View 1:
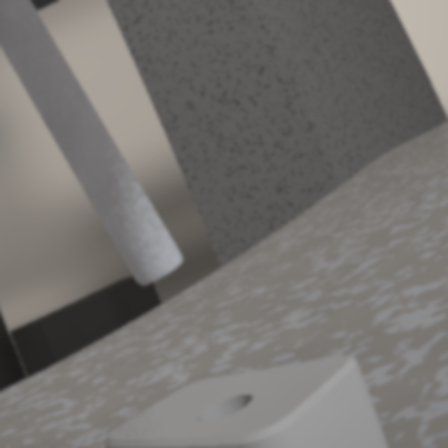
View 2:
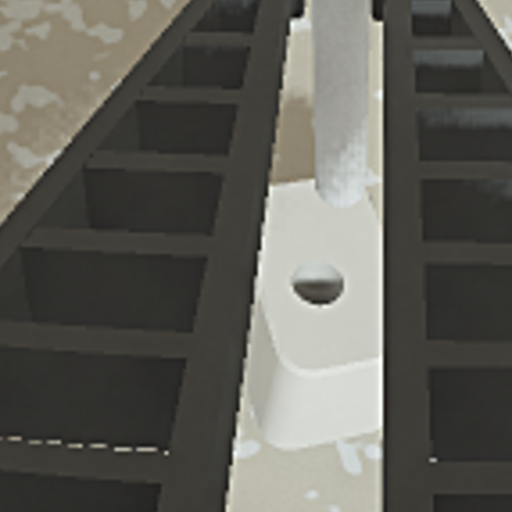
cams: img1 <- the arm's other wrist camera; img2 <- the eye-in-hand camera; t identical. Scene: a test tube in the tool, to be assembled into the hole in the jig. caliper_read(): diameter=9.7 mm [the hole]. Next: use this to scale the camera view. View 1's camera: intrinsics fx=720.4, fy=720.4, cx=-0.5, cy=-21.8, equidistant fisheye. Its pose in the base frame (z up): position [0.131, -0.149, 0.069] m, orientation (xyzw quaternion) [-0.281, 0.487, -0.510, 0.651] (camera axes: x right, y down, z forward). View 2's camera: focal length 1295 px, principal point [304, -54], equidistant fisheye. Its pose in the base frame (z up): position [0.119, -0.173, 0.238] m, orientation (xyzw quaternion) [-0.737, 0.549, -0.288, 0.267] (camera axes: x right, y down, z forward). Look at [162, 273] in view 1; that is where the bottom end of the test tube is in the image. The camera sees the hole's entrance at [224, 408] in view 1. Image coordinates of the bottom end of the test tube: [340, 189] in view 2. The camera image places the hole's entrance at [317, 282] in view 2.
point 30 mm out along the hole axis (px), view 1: [158, 244]
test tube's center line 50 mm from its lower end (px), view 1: [14, 21]
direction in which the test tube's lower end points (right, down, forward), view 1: [0.48, 0.82, -0.32]
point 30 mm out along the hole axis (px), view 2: [343, 190]
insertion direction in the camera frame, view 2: [-0.13, 0.71, 0.69]
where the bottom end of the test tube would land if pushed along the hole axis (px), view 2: [319, 265]
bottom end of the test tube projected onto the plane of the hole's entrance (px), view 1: [215, 405]
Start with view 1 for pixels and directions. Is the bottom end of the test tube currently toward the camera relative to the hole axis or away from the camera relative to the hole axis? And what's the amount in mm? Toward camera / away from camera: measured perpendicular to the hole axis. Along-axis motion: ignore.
away, 3.5 mm
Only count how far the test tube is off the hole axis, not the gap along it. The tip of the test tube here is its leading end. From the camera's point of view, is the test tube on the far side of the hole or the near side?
The far side
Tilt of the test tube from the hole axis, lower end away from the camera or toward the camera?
away
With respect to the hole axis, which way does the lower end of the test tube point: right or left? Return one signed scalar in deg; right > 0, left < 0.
8.0
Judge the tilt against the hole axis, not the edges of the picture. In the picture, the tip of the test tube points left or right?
right
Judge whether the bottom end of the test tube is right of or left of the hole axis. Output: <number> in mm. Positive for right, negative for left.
-1.2
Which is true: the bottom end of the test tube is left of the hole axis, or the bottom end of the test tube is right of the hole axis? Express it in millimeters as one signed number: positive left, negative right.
1.2
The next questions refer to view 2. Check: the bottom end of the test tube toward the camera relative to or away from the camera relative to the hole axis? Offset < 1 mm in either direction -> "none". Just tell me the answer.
away
